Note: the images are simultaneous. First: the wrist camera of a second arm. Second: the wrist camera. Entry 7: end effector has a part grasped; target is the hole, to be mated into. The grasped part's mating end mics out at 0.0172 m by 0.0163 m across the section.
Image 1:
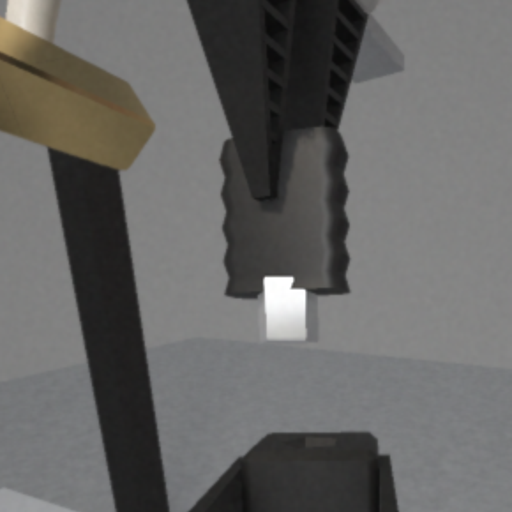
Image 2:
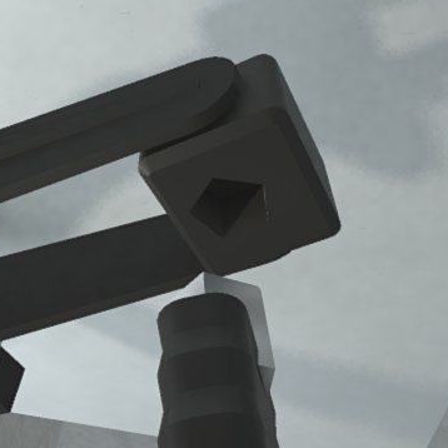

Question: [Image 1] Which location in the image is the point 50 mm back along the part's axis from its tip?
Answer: [283, 160]
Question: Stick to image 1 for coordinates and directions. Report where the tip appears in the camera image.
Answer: [288, 342]
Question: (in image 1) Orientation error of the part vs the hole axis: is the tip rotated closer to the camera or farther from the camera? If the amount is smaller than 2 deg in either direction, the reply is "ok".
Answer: Closer
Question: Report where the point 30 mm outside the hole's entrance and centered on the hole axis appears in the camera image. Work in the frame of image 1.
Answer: [307, 341]
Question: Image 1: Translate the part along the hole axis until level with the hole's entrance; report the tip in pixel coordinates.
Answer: [292, 444]
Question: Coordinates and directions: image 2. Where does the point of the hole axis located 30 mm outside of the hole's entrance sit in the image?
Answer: [239, 320]
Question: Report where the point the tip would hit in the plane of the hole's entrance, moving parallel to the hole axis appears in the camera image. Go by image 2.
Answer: [210, 195]
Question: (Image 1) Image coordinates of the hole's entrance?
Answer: [310, 442]
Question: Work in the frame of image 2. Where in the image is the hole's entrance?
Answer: [231, 207]
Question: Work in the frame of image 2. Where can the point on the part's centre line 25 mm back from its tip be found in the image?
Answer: [227, 442]
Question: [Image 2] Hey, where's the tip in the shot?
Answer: [214, 305]
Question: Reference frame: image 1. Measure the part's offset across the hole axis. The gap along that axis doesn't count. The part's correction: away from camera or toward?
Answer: Away from the camera.
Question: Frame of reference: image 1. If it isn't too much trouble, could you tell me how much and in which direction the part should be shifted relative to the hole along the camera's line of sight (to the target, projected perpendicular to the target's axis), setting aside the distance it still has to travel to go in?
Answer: 2 mm away from the camera
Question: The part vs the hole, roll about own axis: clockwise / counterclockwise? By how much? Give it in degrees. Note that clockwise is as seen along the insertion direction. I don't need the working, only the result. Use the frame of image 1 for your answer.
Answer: Clockwise, 13 deg
